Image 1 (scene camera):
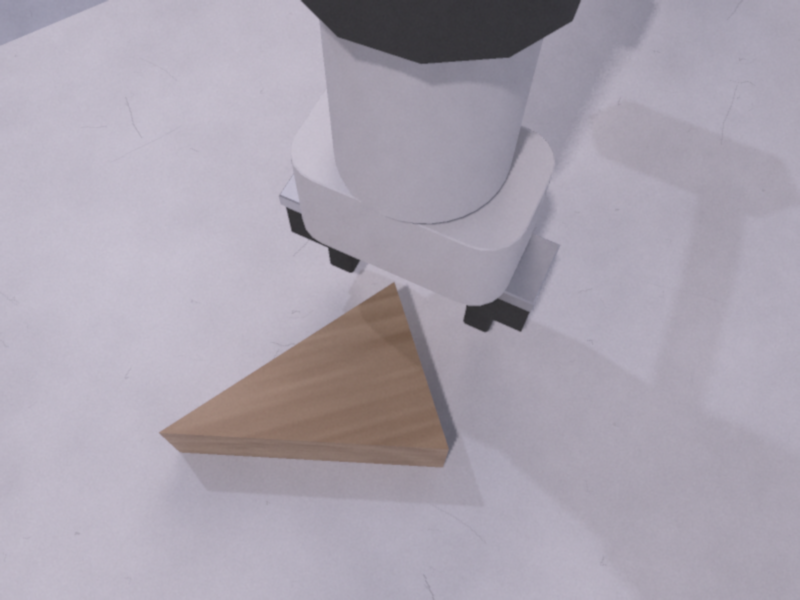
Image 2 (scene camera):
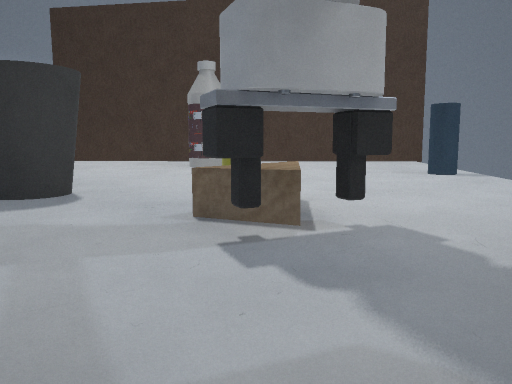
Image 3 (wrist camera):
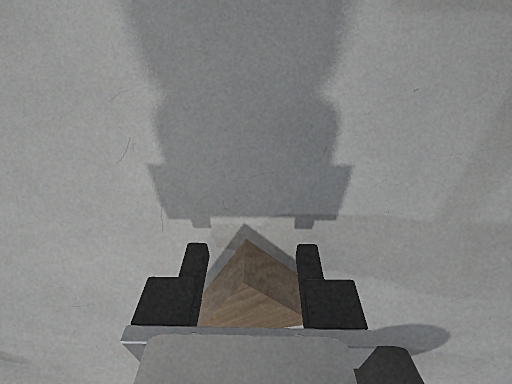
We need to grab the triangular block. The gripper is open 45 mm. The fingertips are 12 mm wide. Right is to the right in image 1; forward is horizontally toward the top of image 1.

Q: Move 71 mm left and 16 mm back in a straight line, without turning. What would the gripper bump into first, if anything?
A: The triangular block
